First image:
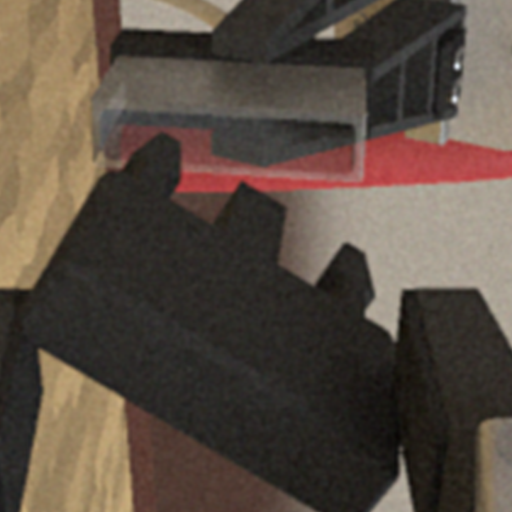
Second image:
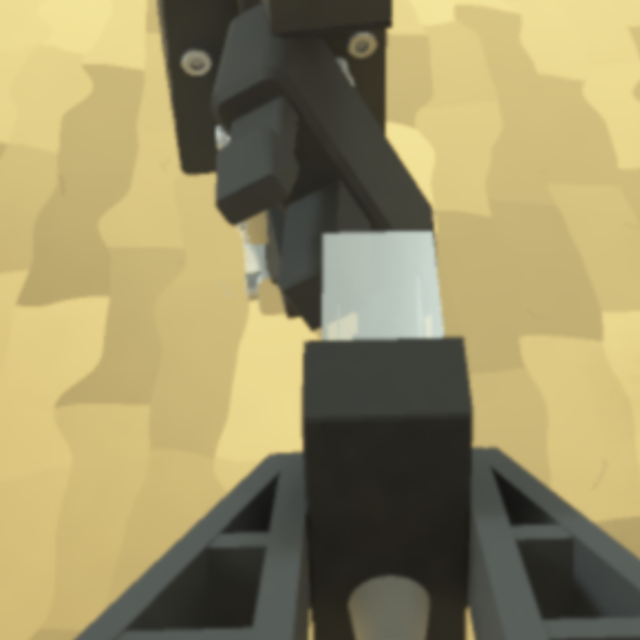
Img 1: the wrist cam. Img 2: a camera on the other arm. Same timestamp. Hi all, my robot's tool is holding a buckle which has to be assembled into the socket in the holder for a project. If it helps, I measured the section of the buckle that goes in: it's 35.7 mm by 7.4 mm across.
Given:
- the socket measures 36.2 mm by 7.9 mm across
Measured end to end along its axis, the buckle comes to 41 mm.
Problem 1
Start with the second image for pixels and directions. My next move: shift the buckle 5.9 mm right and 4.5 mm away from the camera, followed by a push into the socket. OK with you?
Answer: No. Turn the buckle 29.5° counterclockwise, as seen from its back end. Then make that move, and slide it straight in.
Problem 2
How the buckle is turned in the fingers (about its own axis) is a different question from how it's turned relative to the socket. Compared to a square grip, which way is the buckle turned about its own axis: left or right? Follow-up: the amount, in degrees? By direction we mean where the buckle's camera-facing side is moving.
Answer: Left, 30.4°
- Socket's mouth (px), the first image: (225, 141)
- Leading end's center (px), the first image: (250, 212)
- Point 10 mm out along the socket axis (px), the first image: (216, 171)
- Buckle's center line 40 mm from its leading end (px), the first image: (207, 394)
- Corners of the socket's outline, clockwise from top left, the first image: (99, 108), (356, 122), (353, 174), (100, 158)
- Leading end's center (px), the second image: (323, 298)
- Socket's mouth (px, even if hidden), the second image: (380, 386)
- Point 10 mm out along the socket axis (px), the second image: (377, 328)
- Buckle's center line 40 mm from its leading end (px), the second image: (335, 126)
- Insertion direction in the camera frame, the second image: [0.02, 0.52, -0.85]
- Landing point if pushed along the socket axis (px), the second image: (322, 353)
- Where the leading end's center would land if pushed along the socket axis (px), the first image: (256, 180)
